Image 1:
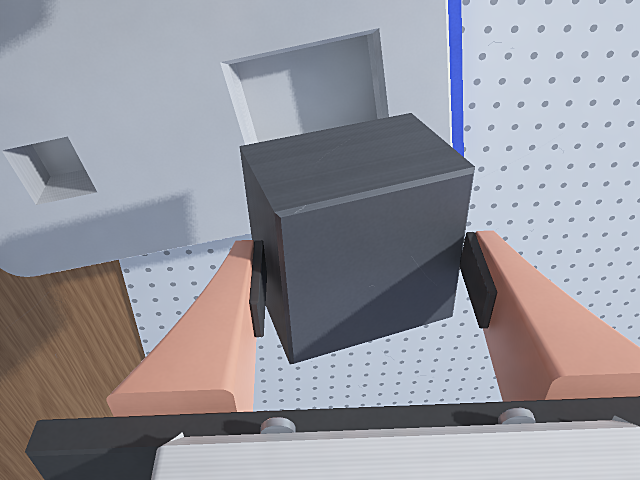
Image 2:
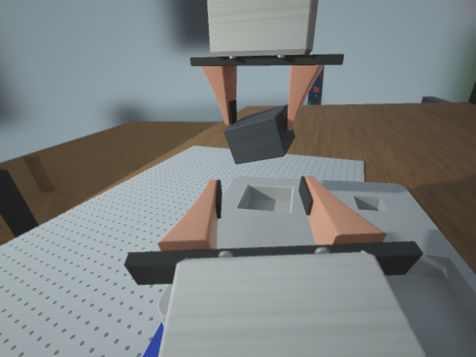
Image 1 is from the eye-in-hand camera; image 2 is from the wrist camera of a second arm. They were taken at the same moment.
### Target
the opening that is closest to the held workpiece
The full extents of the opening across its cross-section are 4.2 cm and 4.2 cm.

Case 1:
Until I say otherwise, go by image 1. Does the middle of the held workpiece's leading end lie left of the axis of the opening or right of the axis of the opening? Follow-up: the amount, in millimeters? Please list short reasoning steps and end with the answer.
Leading end at (329, 203), opening at (313, 117)
Gap along the axis ≈ 43.2 mm
Pushed straight in, it lands at (315, 121)
Its miss has a component of 0.5 px right
Scale that way ≈ 3.26 px/mm
Offset = 0.5 / 3.26 = 0.2 mm
=> 0.2 mm right
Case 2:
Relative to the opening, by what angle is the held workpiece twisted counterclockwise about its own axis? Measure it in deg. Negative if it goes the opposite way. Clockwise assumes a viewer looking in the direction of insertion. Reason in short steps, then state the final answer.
Across its leading end, its midline runs from (252, 220) to (401, 186)
Matched to the opening, that would run from (254, 230) to (401, 176)
So it's rolled about 9° clockwise
=> -9
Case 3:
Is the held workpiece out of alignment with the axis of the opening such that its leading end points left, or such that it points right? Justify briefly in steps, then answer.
Leading end at (329, 203)
20 mm back along its center line: (361, 249)
If it were straight, that would be at (338, 256)
The difference has a component of 23.1 px right
At about 4.51 px/mm, that's 23.1 / 4.51 = 5.1 mm
Its back end leans asin(5.1 / 20) = 15° that way, so its leading end points left
=> Left
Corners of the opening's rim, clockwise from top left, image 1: (228, 67), (373, 35), (388, 161), (263, 186)
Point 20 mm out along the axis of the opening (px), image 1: (319, 150)
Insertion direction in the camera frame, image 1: [-0.08, -0.63, 0.77]
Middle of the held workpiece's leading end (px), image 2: (266, 151)
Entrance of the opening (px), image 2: (267, 196)
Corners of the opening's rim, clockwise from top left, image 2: (249, 184), (292, 186), (289, 211), (239, 207)
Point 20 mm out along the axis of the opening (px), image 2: (267, 176)
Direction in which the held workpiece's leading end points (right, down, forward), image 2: [0.32, 0.87, 0.37]
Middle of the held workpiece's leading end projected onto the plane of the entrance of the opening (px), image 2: (267, 195)
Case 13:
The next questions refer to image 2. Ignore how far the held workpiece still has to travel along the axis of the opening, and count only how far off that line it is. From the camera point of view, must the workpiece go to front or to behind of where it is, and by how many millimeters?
To front, 1.4 mm
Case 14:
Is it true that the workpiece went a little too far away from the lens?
Yes
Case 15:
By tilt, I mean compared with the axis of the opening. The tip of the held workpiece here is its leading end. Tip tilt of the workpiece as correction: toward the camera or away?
As correction, the tip should be tilted 2° away from the camera.
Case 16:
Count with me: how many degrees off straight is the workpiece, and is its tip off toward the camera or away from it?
2 degrees, toward the camera.
